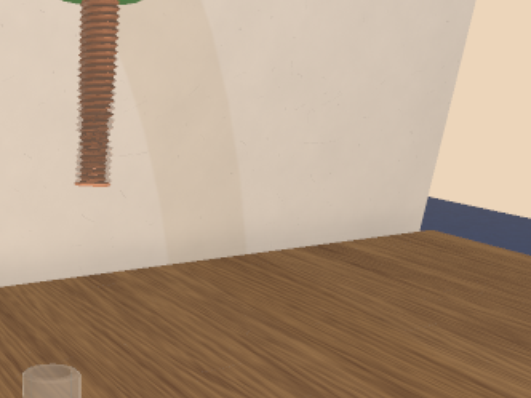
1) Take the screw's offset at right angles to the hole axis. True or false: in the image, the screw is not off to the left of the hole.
True
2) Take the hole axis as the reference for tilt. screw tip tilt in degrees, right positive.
-2.1
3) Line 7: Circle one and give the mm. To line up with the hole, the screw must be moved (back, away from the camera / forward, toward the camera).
Forward, toward the camera, 7.9 mm
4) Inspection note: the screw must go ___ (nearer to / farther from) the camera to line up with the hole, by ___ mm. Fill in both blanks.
Nearer to, 7.9 mm
